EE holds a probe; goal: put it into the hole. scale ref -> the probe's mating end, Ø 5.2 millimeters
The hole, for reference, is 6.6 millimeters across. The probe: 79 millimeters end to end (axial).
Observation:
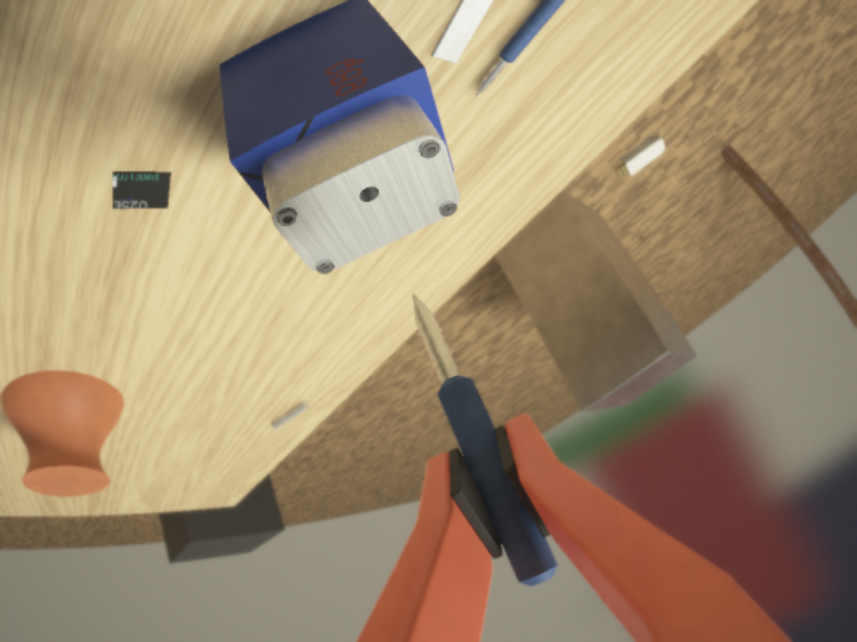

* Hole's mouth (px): x=369, y=194
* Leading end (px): x=413, y=294
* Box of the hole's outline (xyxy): [359, 186, 379, 202]
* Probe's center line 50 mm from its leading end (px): x=490, y=467
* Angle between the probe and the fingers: 51°
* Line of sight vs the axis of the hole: 45°
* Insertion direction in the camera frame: [-0.36, -0.81, 0.47]
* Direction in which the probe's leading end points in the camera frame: [-0.36, -0.81, 0.47]
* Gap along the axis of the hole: 41.6 mm
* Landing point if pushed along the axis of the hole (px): x=368, y=192
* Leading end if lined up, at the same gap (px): x=414, y=295
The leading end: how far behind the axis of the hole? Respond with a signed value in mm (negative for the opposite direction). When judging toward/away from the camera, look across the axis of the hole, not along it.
-0.7
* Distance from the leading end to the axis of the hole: 0.7 mm
